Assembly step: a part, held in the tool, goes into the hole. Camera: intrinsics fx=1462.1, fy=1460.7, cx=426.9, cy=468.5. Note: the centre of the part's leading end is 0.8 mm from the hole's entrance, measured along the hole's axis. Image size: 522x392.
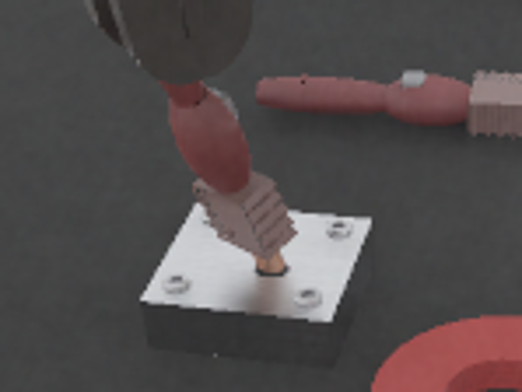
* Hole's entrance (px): [271, 269]
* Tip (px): [272, 264]
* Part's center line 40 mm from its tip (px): [190, 98]
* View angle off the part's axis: 52°
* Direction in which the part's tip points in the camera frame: [0.27, 0.62, 0.74]
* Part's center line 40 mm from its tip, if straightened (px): [251, 74]
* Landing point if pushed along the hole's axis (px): [272, 268]

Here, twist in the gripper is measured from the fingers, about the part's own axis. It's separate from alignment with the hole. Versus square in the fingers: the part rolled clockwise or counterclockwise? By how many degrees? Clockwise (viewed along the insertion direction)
Unclear from this view: probably between 17° clockwise and 27° counterclockwise. I'd look again from closer, or from another side.

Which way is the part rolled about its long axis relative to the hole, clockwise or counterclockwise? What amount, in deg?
Unclear from this view: probably between 71° clockwise and 27° clockwise. A closer look or another angle would help.

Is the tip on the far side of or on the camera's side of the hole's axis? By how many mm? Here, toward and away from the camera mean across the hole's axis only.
Far side, 0.2 mm

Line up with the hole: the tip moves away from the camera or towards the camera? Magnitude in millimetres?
Towards, 0.2 mm

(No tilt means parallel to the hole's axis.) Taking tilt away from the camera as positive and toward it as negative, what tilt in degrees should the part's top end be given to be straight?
+5°

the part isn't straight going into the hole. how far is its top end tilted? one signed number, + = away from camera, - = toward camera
-5°
